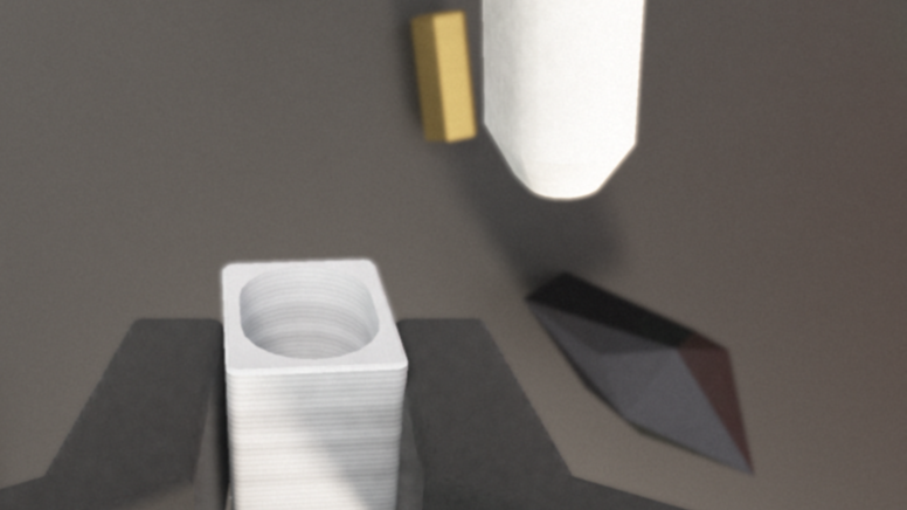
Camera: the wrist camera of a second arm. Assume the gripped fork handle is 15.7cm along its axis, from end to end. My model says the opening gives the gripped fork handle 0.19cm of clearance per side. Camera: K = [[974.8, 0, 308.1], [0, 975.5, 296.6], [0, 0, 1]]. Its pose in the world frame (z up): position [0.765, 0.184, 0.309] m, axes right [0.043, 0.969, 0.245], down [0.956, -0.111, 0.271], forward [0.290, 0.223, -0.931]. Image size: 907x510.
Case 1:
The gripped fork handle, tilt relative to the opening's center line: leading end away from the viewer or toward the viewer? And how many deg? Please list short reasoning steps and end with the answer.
If it were straight, the gripped fork handle would be seen about 69° from end-on
It's seen about 67° from end-on
Its back end leans 69 - 67 = 2° toward the viewer, so its leading end points away from the viewer
Answer: 2° away

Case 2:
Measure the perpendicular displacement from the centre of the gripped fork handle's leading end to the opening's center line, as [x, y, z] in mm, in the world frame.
[-2.8, -17.5, -12.6]

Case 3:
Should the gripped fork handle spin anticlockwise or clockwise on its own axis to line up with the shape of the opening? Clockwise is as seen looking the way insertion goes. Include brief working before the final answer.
Across its leading end, its midline runs from [522, 181] to [588, 169]
Matched to the opening, that would run from [521, 180] to [589, 171]
So it's rolled about 6° anticlockwise
Answer: Clockwise

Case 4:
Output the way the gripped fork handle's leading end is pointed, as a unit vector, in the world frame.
[0.97, 0.12, -0.20]

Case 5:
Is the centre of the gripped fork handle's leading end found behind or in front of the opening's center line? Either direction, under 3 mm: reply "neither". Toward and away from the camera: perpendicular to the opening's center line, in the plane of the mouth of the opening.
In front

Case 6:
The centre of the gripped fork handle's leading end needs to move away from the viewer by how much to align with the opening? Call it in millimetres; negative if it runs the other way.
5.4

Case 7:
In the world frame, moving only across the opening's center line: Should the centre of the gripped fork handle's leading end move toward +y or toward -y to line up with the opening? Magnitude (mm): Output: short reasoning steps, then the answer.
Move to the right ≈ -21.1 mm, along [0.08, 0.93, 0.37]
Move away from the viewer ≈ 5.4 mm, along [-0.20, 0.37, -0.91]
y: -21.1 × 0.93 + 5.4 × 0.37 = -17.6 mm
Answer: 17.6 mm -y

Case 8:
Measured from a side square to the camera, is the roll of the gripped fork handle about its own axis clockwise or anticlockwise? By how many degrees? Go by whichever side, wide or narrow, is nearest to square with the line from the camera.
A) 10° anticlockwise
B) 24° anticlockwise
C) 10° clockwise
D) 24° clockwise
B

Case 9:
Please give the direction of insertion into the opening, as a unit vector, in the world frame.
[0.98, 0.00, -0.21]

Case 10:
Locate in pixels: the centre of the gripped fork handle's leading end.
[555, 175]

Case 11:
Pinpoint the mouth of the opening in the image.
[307, 309]

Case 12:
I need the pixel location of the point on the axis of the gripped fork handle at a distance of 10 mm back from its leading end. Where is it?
[557, 55]

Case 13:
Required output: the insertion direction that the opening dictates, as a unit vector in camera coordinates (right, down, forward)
[-0.01, 0.88, 0.48]

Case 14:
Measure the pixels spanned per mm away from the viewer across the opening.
5.2

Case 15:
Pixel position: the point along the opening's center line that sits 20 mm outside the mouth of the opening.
[310, 111]

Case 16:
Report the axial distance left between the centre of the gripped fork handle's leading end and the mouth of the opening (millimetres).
17.4

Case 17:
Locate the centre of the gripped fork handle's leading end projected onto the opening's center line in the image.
[309, 139]

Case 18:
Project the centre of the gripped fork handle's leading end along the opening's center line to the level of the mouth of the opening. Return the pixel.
[529, 355]

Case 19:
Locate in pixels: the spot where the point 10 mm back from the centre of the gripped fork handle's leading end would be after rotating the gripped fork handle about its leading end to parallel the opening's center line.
[572, 54]
